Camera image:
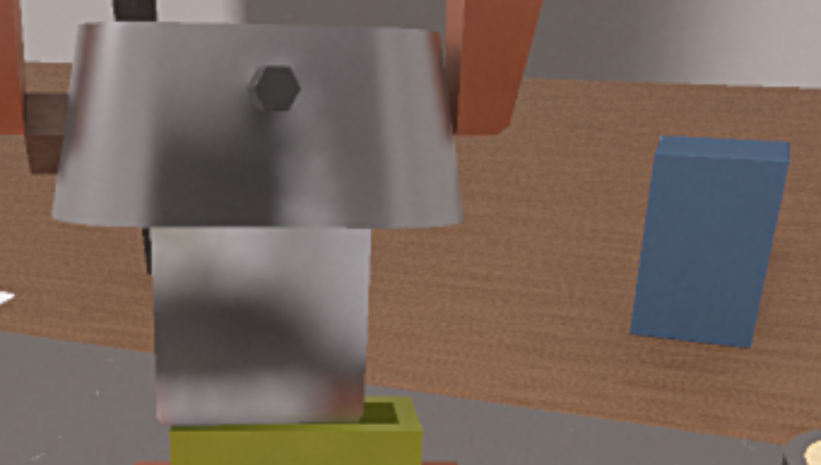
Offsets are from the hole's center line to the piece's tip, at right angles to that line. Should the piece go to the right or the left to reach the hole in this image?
The right

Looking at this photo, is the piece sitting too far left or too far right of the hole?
It's sitting too far left.

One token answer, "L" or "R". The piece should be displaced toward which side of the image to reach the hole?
R
